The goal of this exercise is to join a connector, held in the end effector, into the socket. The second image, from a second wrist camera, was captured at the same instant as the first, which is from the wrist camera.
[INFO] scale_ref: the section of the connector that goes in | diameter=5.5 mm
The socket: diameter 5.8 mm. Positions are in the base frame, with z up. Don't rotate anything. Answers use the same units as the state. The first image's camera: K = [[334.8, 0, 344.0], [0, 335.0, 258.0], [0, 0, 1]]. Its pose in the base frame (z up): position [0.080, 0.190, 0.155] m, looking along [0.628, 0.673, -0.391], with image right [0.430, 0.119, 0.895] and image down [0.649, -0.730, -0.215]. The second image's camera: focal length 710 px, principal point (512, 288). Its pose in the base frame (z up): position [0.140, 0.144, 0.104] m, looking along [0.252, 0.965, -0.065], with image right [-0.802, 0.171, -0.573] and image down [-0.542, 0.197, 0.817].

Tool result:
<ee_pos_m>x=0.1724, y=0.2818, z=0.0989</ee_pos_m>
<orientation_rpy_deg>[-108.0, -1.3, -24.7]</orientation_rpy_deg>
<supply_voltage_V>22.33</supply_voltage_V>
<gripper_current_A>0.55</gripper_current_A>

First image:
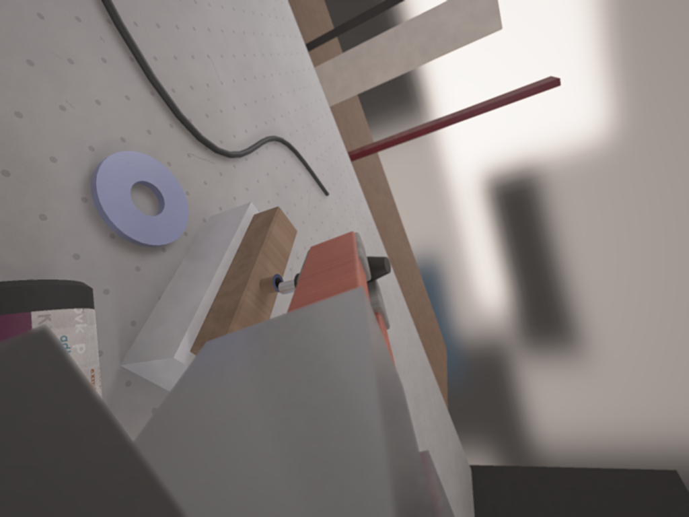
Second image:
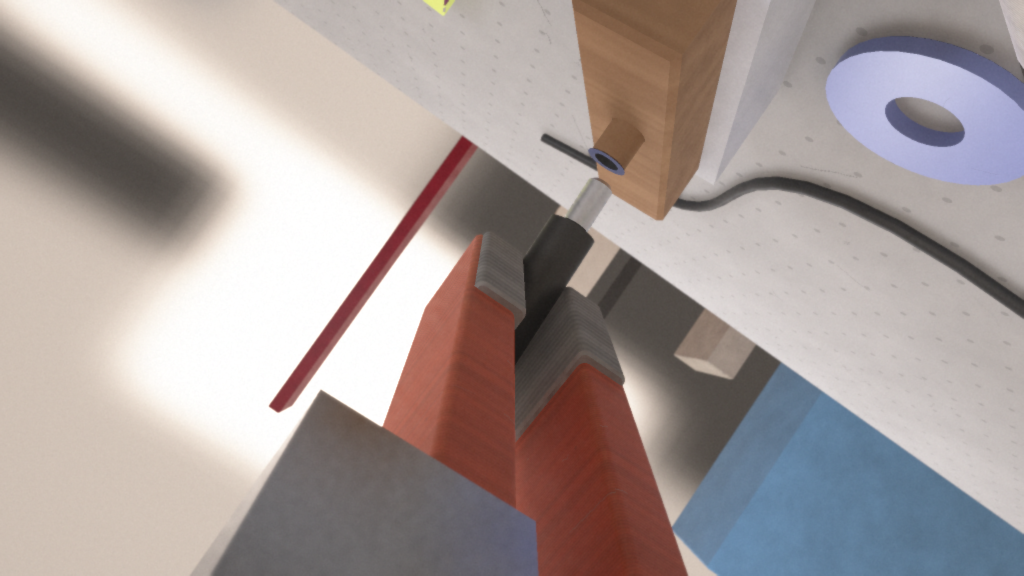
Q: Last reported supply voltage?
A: 22.33 V
